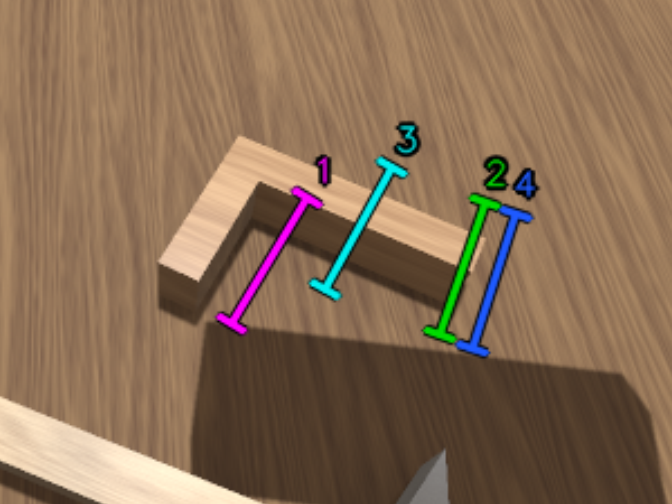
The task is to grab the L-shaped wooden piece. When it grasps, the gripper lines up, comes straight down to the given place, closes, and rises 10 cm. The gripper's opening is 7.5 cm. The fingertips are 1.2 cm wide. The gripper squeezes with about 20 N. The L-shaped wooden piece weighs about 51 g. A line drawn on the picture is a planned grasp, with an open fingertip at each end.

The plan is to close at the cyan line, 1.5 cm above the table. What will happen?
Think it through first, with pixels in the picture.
Open fingertips: (325, 289) and (392, 167)
Way in: clear.
The fingers overlap it by 1.2 cm from their tips.
Width at the pads: 1.8 cm
Once gripped, the pads press on it head-on.
Weight: about 51 g
Center of mass: (298, 225), 2.8 cm horizontally from the middle of where it's gripped
The pads can hold that.
Answer: It's held firmly, and lifts cleanly.
